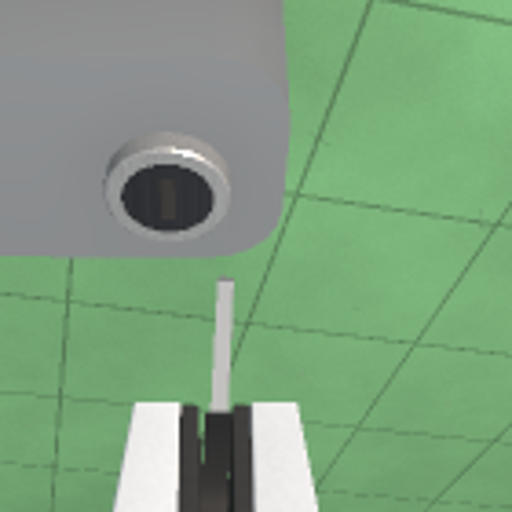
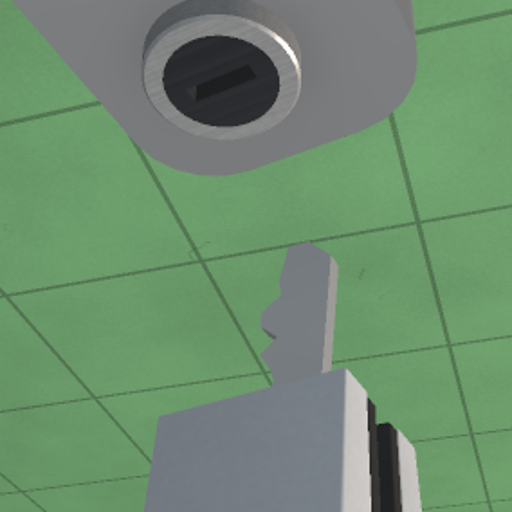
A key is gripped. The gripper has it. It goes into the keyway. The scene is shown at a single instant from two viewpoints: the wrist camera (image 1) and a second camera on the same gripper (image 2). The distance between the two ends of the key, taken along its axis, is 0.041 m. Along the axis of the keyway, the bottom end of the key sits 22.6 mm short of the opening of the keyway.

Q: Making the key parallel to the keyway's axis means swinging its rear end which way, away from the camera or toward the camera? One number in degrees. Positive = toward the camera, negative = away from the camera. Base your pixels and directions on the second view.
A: 0
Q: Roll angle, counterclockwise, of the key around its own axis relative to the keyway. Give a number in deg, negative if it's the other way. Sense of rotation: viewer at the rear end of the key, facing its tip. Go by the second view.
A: 0
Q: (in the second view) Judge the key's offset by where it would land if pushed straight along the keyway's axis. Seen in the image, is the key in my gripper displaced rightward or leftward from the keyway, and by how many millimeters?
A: Rightward, 10 mm
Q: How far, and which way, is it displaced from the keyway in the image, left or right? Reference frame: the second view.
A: 10 mm right
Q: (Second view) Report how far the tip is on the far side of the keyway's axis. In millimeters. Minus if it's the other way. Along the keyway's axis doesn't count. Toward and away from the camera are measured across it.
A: +5
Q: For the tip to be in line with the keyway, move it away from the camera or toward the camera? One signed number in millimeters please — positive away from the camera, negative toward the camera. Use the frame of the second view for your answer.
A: -5
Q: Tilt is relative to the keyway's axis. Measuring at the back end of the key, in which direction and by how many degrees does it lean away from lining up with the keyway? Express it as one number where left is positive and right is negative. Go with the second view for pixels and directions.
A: +5°
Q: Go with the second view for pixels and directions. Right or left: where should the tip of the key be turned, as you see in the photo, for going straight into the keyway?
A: left
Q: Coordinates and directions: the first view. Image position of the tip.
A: [226, 282]
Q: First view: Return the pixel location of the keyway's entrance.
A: [167, 199]
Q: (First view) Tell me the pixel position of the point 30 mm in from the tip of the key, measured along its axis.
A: [216, 482]
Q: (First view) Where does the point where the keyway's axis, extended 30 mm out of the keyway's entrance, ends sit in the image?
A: [161, 354]
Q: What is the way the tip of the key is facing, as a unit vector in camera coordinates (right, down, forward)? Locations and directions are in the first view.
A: [0.05, -0.89, 0.45]
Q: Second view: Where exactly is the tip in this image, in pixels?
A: [302, 249]
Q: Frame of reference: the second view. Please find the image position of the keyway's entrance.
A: [221, 83]
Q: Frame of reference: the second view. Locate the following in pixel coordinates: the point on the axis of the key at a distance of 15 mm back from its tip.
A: [292, 353]
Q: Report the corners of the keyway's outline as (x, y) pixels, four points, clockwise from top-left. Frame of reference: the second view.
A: [185, 89], [248, 64], [257, 77], [195, 101]
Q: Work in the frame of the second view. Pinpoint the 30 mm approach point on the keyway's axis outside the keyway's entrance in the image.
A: [212, 272]
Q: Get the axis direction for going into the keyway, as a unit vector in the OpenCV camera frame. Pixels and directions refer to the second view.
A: [0.00, -0.86, 0.51]
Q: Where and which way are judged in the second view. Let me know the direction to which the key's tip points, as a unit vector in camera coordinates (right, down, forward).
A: [0.08, -0.85, 0.52]
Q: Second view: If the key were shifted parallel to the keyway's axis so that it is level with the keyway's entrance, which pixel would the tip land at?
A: [301, 113]
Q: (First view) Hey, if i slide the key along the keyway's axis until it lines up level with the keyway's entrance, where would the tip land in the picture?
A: [225, 167]
